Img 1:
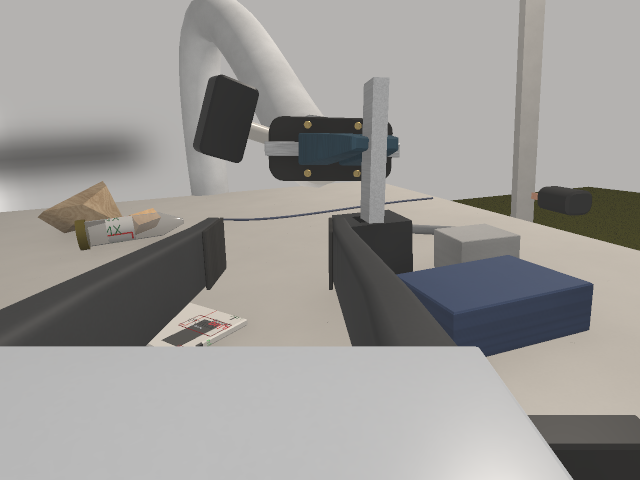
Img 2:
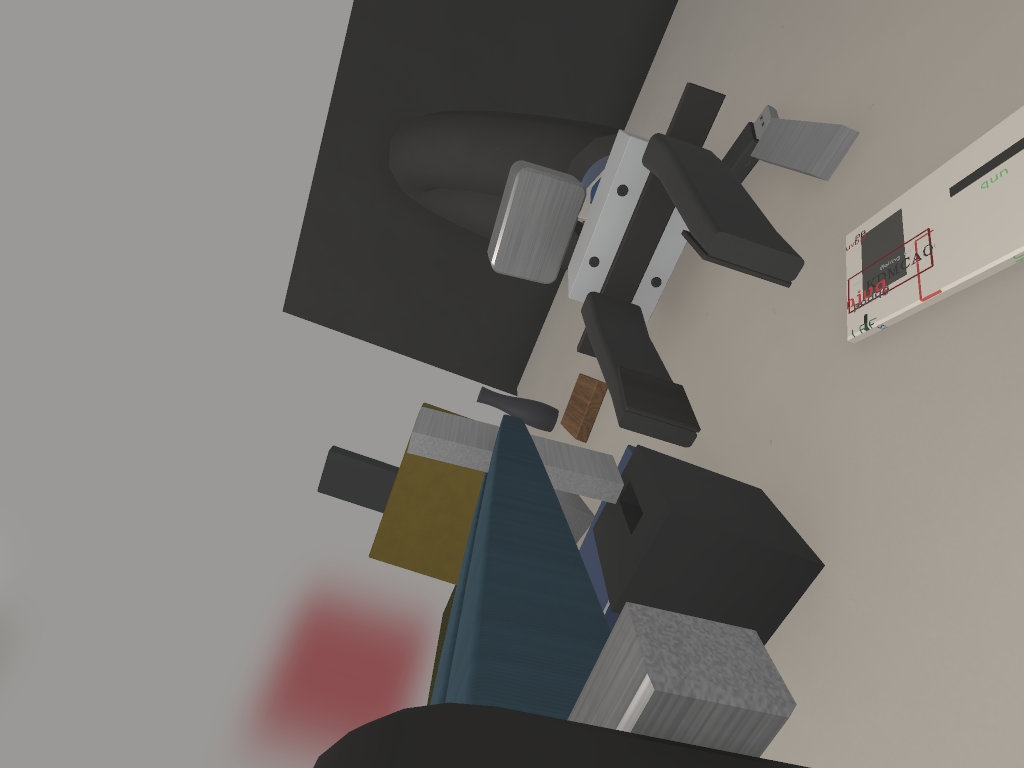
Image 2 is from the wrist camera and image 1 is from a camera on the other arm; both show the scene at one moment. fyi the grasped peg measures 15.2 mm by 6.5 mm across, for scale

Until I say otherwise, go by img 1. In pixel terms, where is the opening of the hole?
(362, 219)

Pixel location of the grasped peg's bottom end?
(371, 220)

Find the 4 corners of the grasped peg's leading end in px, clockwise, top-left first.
(360, 218), (374, 217), (383, 223), (368, 223)

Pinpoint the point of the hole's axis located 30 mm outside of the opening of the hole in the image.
(359, 154)

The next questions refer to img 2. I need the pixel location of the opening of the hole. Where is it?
(630, 506)

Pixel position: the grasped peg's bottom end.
(614, 478)

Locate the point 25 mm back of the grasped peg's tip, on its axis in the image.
(529, 457)

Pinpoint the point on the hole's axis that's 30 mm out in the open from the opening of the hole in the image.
(522, 469)

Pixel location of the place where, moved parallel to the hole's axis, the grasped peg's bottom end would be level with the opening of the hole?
(619, 480)

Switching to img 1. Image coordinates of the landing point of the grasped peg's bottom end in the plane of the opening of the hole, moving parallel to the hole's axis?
(371, 224)

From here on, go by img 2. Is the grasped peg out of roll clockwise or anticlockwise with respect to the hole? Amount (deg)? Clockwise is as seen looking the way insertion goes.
1° clockwise

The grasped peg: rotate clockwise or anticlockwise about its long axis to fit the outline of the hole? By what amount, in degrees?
1° anticlockwise

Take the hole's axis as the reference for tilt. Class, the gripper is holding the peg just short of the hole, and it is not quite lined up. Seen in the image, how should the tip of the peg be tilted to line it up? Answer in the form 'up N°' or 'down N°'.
down 5°

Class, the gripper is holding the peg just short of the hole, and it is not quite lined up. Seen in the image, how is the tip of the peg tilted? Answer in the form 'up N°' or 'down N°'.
up 5°

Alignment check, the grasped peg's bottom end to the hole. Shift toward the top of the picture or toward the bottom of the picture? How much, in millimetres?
5.6 mm down

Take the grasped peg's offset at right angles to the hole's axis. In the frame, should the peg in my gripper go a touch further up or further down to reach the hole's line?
down

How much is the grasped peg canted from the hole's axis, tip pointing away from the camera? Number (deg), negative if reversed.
-1

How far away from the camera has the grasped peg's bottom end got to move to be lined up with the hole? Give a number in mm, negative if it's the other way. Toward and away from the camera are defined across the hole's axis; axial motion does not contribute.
-12.1

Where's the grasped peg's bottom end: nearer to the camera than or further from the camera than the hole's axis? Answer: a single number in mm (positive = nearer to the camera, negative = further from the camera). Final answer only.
-12.1
